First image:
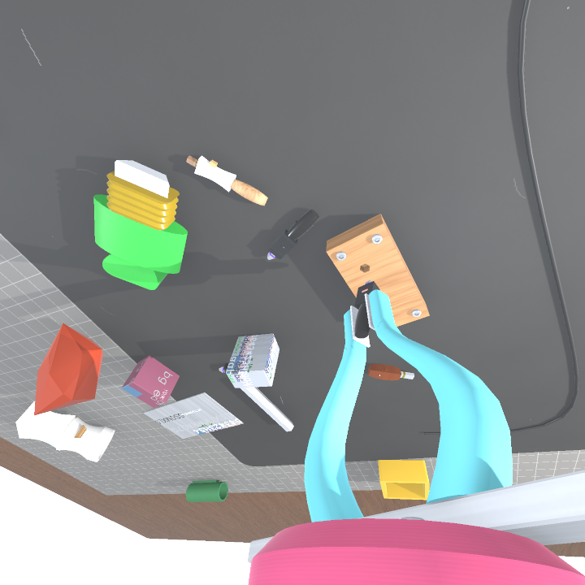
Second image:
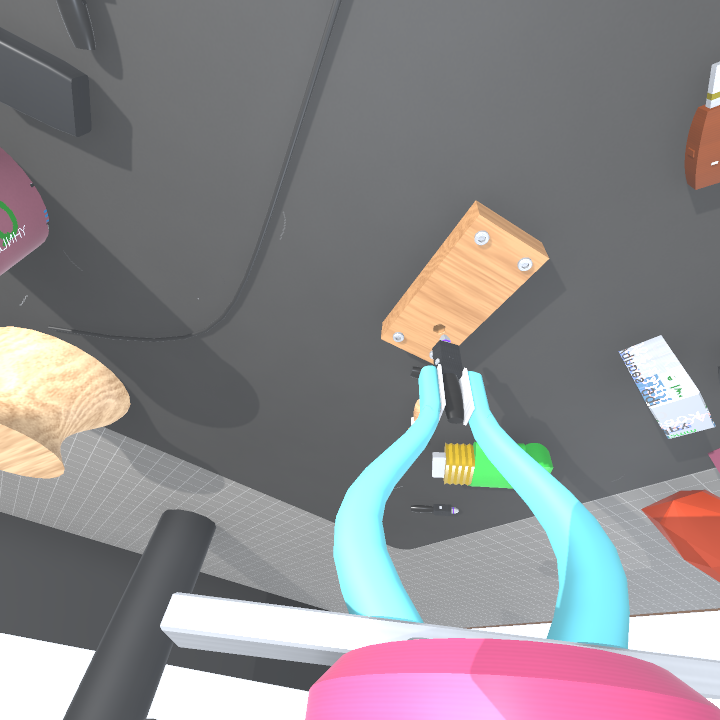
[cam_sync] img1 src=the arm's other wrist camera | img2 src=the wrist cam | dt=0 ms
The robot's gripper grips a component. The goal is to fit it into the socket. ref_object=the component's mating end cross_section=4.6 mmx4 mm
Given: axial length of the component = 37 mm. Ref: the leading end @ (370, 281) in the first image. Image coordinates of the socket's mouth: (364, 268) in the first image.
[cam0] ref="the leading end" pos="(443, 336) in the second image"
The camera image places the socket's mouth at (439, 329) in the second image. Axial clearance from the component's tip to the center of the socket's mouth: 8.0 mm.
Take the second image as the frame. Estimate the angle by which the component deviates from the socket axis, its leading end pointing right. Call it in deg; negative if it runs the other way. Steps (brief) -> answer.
Leading end at (443, 336)
30 mm back along its center line: (453, 403)
If it were straight, that would be at (447, 395)
The difference has a component of 5.3 px right
At about 3.05 px/mm, that's 5.3 / 3.05 = 1.7 mm
Its rear end leans asin(1.7 / 30) = 3° that way, so its leading end points left
Answer: -3

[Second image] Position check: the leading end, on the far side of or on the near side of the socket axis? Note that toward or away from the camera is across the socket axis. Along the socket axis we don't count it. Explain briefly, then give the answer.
The second image: leading end at (443, 336), socket at (439, 329)
The first image: leading end at (370, 281), socket at (364, 268)
Let g be the gap along the axis, d the offset away from the second image's camera, and s the offset to the right in the second image
s ≈ 1.6 mm
In the second image it looks 2.8 mm out along the axis: 0.64 g + 0.76 d - 0.01 s = 2.8
In the first image it looks 6.9 mm out along the axis: 0.55 g - 0.43 d + 0.71 s = 6.9
Solving: g = 8.1 mm, d = -3.1 mm
Answer: near side

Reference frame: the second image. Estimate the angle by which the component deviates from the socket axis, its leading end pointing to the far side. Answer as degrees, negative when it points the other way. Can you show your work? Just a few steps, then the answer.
Leading end at (443, 336)
30 mm back along its center line: (453, 403)
If it were straight, that would be at (447, 395)
The difference has a component of 8.7 px to the far side
At about 1.89 px/mm, that's 8.7 / 1.89 = 4.6 mm
Its rear end leans asin(4.6 / 30) = 9° that way, so its leading end points to the near side
Answer: -9
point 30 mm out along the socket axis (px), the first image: (369, 307)
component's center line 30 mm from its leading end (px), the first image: (363, 323)
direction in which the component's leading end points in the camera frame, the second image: [0.03, -0.81, 0.59]
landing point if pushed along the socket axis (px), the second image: (443, 323)
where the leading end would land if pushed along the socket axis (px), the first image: (368, 272)

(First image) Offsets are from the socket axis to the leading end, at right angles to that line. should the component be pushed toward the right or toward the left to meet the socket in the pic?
toward the left

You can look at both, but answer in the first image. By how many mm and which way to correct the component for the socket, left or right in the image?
1.7 mm left
